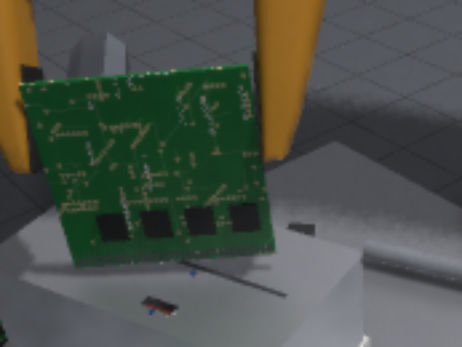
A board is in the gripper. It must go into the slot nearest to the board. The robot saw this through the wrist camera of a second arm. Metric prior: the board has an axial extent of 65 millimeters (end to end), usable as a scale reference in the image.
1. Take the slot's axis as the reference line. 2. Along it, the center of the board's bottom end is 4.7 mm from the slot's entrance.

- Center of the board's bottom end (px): (175, 260)
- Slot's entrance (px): (200, 267)
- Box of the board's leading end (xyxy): [78, 251, 272, 268]
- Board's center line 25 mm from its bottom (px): (160, 194)
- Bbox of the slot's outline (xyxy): [122, 241, 285, 297]
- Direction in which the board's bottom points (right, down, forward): [0.10, 0.81, 0.57]
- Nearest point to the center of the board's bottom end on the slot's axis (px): (198, 256)
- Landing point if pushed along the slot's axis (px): (177, 271)
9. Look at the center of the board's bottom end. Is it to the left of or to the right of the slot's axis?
Left
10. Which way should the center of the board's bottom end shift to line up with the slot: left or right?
Right
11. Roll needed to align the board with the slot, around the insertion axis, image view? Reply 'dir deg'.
cw 29
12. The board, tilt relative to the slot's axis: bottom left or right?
Right
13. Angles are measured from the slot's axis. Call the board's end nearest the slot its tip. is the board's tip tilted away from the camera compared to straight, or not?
no
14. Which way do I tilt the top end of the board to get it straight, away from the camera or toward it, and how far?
Toward the camera, 2 degrees
